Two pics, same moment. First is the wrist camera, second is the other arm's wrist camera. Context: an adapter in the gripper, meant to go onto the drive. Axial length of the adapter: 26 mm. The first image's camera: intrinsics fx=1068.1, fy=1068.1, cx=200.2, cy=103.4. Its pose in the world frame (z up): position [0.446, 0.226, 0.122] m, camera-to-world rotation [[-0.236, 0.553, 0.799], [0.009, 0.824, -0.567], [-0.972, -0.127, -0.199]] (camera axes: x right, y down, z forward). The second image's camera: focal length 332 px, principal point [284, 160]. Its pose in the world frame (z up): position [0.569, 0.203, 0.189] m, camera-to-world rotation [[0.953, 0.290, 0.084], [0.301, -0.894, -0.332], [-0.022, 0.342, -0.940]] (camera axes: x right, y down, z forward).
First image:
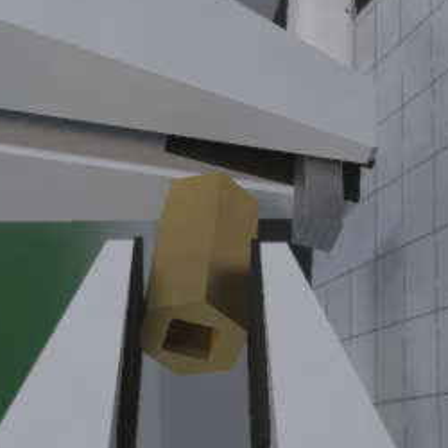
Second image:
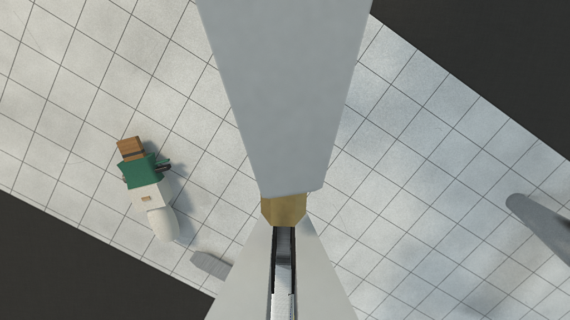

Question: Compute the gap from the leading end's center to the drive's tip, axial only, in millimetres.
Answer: 0 mm

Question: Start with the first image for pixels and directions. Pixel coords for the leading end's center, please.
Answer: [209, 207]

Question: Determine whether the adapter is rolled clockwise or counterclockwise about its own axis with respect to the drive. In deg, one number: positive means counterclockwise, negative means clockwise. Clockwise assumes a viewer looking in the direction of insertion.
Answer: +2

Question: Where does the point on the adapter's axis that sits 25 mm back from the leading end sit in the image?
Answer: [191, 336]

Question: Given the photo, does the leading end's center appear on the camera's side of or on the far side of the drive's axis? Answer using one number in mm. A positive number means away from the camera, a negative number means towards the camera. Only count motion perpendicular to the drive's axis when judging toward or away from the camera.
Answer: -4

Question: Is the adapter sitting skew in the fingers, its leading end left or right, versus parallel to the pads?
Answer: Right

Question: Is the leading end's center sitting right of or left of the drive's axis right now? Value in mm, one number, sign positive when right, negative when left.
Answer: -16

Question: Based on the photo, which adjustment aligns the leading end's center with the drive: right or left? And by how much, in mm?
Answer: Right, 16 mm

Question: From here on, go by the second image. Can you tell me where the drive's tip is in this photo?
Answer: [285, 186]

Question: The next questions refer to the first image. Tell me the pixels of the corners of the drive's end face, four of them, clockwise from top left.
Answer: [304, 213], [344, 224], [330, 252], [290, 242]

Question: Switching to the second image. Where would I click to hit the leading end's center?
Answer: [283, 213]

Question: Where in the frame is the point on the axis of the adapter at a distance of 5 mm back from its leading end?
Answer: [283, 202]

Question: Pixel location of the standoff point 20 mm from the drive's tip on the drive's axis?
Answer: [286, 141]

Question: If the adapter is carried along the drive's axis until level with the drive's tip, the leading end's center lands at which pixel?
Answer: [283, 214]

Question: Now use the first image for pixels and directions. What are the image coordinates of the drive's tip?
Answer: [317, 233]

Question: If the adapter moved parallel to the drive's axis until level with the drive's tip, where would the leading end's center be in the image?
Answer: [209, 207]

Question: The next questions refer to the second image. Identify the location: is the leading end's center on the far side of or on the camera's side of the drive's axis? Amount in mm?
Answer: Camera's side, 17 mm

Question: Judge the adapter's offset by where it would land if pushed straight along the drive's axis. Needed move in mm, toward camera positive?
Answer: -17 mm
